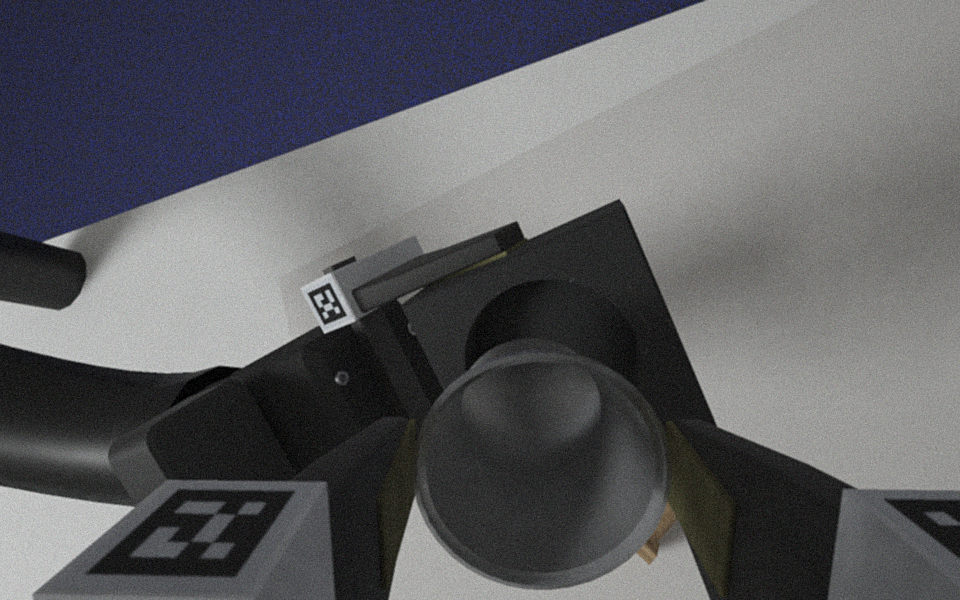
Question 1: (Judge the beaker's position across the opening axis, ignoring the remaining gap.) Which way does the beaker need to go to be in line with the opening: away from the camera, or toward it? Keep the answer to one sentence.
It needs to go toward the camera.
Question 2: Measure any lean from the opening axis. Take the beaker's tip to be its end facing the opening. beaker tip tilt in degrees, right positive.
-9
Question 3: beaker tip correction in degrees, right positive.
9
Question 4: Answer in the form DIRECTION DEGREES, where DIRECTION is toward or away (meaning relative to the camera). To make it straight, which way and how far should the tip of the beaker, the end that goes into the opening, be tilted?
toward 6
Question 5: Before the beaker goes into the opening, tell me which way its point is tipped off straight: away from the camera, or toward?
Away
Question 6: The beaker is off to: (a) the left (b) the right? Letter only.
a
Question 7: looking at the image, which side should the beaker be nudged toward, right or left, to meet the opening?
right
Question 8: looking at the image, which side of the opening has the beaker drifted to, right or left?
left
